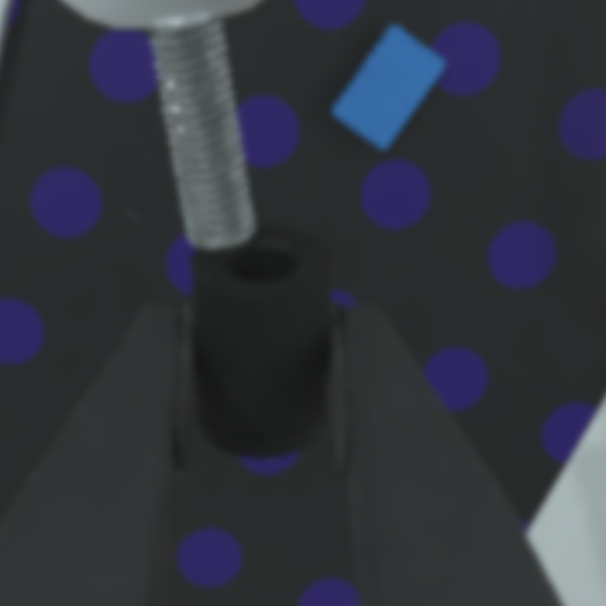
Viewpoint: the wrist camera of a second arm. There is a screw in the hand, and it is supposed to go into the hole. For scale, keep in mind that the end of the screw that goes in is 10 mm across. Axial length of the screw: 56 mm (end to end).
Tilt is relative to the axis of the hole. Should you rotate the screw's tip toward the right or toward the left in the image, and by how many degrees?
Toward the left, 8°
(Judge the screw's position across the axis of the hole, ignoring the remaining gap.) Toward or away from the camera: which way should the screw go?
Toward the camera
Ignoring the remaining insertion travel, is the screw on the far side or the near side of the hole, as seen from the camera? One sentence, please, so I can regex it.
It is on the far side.
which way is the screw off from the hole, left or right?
left
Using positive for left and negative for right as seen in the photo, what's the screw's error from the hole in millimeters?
+5.8 mm
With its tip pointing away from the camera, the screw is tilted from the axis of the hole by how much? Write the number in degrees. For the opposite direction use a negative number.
-4
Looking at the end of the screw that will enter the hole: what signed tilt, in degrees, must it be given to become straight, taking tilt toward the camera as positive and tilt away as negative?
-4°
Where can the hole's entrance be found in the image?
(261, 259)
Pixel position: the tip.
(221, 233)
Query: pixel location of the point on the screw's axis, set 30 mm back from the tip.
(186, 33)
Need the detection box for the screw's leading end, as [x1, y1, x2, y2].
[189, 219, 253, 248]
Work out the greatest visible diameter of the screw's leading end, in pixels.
65 px
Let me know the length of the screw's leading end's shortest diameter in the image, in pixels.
28 px
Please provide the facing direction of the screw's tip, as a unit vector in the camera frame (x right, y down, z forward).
[0.14, 0.86, 0.50]
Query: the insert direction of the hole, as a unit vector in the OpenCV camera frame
[0.00, 0.83, 0.56]
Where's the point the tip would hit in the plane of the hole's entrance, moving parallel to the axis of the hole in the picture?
(221, 238)
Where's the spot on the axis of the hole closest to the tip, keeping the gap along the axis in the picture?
(261, 254)
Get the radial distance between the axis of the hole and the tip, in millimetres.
8.4 mm
